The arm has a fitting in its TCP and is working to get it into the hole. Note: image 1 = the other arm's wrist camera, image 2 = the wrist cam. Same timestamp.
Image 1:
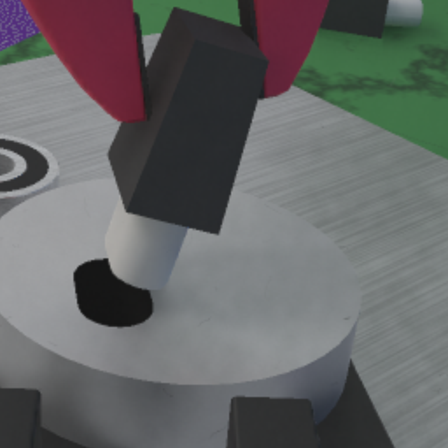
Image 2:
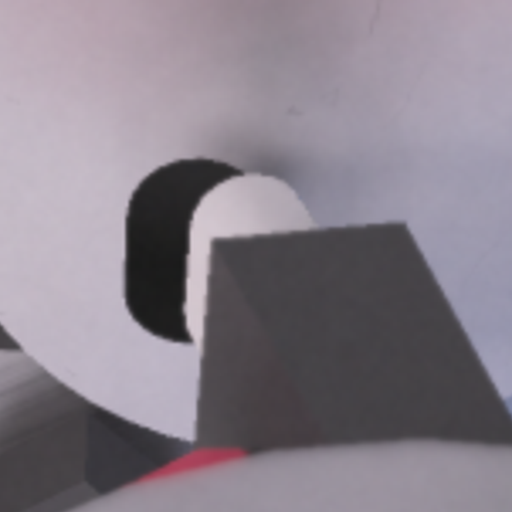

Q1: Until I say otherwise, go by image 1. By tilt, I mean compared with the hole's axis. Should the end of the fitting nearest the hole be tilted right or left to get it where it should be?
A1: right

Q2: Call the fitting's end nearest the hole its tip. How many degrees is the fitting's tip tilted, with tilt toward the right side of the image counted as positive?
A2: -13.4°

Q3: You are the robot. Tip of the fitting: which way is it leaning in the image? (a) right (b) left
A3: b

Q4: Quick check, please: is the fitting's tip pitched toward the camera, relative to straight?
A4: Yes

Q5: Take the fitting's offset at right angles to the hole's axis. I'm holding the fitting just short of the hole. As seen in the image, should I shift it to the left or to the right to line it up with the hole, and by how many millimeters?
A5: To the left, 4 mm

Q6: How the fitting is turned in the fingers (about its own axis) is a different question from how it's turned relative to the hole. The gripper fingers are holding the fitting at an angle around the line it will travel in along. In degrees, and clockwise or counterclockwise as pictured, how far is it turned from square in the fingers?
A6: 9.8 degrees, clockwise

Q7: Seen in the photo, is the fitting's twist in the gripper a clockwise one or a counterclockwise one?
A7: It's a clockwise twist.

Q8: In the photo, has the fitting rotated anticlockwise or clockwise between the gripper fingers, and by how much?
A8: It has rotated 9.8° clockwise between the fingers.

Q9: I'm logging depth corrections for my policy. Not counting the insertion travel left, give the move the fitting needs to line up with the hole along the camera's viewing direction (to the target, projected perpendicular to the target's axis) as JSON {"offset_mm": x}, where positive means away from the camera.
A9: {"offset_mm": -4}

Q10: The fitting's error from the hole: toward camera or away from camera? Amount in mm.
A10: Away from camera, 4 mm.
